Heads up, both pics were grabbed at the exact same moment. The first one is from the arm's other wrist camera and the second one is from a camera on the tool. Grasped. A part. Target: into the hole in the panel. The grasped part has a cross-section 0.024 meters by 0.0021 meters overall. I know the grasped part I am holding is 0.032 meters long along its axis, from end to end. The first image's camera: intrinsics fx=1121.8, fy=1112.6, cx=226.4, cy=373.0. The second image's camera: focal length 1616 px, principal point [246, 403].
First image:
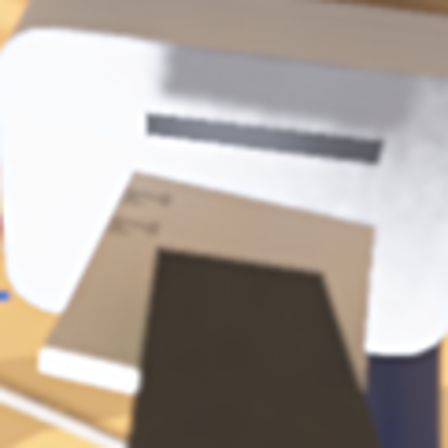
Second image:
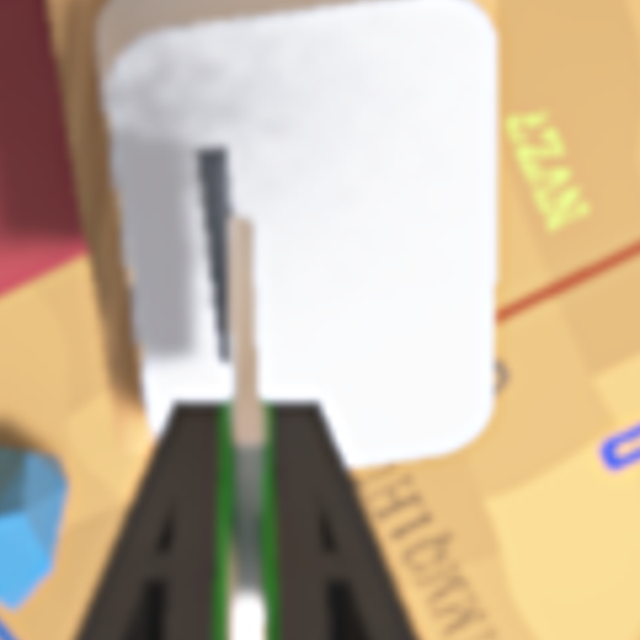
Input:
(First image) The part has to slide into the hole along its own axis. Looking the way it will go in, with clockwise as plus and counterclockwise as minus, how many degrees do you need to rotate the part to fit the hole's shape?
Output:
-5°

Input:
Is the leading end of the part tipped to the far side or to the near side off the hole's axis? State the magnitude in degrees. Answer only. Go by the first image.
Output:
Far side, 8°

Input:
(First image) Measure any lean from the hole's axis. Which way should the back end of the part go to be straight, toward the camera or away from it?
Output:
Away from the camera, by 8°.

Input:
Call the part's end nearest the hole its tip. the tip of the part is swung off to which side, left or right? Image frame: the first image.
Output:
right

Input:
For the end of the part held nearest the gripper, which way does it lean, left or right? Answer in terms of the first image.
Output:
left
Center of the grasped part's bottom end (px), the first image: [252, 205]
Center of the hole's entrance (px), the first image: [262, 138]
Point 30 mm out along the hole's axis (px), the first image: [238, 322]
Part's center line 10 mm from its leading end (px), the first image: [238, 254]
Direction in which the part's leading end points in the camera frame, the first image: [0.14, -0.57, 0.81]
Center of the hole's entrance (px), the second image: [222, 260]
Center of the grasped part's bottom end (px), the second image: [241, 324]
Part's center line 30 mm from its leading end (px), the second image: [247, 543]
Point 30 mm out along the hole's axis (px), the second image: [270, 430]
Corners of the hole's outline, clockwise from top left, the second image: [195, 148], [227, 144], [247, 362], [218, 367]
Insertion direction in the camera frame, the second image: [-0.15, -0.55, 0.82]
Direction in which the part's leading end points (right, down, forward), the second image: [-0.02, -0.62, 0.79]
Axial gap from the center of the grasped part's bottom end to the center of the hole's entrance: 12.2 mm
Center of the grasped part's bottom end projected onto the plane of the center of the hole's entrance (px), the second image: [223, 261]
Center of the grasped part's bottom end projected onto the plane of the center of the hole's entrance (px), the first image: [261, 139]

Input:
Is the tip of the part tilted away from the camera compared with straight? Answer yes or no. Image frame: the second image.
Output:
no

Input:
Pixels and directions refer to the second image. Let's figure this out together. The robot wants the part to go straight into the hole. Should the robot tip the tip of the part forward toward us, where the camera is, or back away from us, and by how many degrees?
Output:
Back away from us, 2 degrees.
